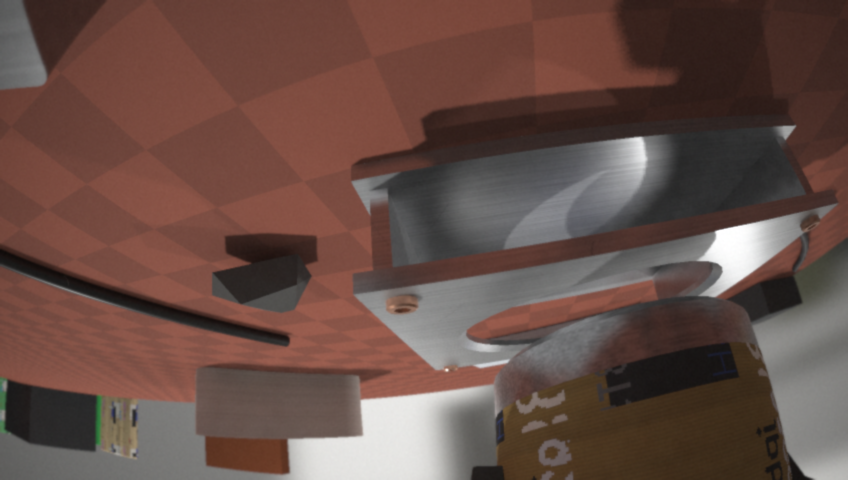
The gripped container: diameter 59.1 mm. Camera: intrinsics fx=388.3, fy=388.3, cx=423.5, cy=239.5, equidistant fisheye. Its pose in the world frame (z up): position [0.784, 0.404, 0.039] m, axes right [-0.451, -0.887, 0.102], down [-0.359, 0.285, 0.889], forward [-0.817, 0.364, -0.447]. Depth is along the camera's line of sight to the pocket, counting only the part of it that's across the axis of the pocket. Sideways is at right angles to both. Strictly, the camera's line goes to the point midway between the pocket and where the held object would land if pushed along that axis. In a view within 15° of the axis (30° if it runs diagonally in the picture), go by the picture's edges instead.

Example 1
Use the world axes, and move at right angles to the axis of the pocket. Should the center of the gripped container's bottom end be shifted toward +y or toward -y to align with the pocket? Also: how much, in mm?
+y, 4.6 mm

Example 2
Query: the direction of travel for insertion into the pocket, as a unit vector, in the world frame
[0.00, 0.00, -1.00]

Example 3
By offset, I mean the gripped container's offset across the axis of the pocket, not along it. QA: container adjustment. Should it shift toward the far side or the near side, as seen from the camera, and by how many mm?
Far side, 3.6 mm

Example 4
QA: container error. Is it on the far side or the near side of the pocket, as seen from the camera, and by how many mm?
Near side, 3.6 mm

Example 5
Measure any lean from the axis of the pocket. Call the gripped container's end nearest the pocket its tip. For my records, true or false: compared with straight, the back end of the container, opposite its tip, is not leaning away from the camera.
True

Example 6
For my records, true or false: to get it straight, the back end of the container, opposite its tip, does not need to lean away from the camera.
False

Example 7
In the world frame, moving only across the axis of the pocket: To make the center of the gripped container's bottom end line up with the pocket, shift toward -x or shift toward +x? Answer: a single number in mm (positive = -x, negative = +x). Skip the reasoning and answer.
3.7

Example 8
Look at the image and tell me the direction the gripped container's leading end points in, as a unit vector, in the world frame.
[-0.25, -0.01, -0.97]

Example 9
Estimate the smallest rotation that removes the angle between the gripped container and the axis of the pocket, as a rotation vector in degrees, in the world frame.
[1, -14, 0]
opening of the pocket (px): (593, 318)
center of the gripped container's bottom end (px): (623, 360)
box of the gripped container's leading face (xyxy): [503, 296, 736, 397]
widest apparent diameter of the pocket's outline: 256 px
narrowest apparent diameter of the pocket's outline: 51 px
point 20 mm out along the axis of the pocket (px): (610, 400)
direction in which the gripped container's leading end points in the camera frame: [0.02, -0.78, 0.63]
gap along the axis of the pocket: 11.8 mm
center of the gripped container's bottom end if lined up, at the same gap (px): (604, 366)
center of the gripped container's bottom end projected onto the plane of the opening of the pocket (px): (611, 310)
